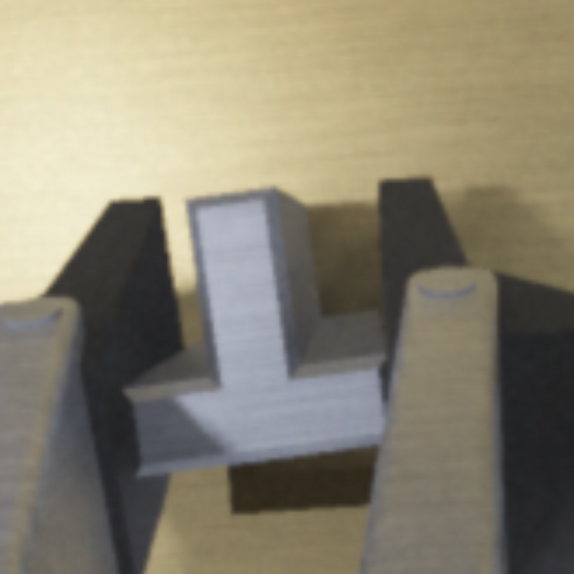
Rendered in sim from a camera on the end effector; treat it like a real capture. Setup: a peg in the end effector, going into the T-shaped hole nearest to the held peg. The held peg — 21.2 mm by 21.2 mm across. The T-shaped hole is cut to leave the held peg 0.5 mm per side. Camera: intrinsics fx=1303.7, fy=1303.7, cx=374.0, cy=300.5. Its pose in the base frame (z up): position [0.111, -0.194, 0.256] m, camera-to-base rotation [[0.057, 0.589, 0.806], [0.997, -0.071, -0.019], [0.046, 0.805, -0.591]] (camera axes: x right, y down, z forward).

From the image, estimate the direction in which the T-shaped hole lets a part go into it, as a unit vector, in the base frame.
[0.76, 0.00, -0.65]
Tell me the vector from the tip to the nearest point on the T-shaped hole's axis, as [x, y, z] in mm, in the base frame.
[10.7, 1.5, 12.7]
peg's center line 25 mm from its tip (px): (276, 303)
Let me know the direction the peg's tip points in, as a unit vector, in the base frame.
[0.77, -0.03, -0.63]
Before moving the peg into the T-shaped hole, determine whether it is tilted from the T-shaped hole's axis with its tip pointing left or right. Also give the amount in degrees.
1° left
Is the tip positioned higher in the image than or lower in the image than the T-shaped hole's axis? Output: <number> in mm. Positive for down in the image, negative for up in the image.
-16
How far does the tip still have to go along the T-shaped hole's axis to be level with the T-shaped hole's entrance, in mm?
Unclear when looking along the axis: about 0 to 11 mm. A side view would help.
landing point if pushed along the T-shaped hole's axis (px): (289, 292)
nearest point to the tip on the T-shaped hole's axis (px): (311, 424)
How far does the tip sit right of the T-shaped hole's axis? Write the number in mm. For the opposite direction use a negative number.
-3
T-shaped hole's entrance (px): (312, 422)
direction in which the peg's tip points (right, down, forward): [-0.01, -0.05, 1.00]
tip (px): (289, 292)
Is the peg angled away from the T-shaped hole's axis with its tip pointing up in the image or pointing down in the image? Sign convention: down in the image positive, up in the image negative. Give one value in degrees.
1
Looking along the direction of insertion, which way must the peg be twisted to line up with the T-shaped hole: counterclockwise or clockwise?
clockwise
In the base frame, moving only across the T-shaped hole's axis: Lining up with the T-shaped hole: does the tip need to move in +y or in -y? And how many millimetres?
2 mm +y
